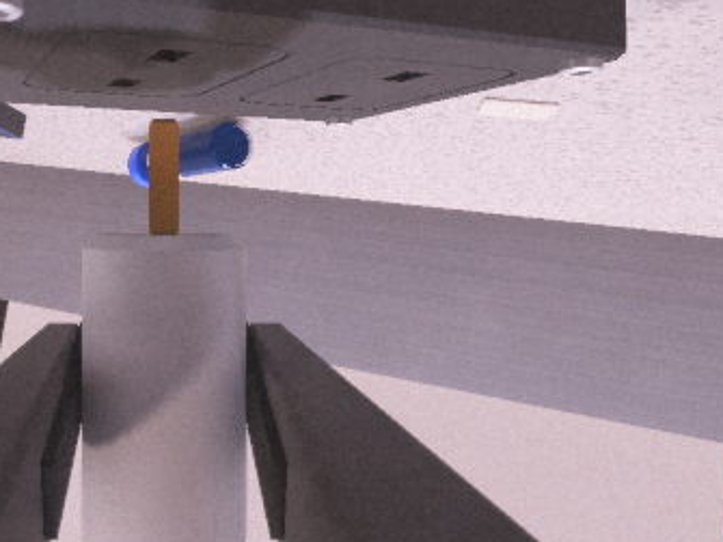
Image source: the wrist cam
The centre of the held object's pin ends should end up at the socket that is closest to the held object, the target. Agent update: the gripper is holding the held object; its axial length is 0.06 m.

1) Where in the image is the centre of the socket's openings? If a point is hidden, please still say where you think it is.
x=144, y=70

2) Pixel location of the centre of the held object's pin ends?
x=164, y=131

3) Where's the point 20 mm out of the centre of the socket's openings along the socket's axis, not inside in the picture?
x=144, y=193

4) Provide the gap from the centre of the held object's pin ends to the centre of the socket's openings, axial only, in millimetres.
11 mm

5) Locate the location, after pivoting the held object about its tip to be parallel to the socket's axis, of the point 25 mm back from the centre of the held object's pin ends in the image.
x=164, y=291

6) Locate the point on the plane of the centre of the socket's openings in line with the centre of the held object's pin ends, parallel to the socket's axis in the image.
x=164, y=64

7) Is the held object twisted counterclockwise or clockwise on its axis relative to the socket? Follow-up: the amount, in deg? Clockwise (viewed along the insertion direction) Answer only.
counterclockwise, 21°

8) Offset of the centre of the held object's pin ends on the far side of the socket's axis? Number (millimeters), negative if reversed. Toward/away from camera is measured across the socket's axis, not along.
-4
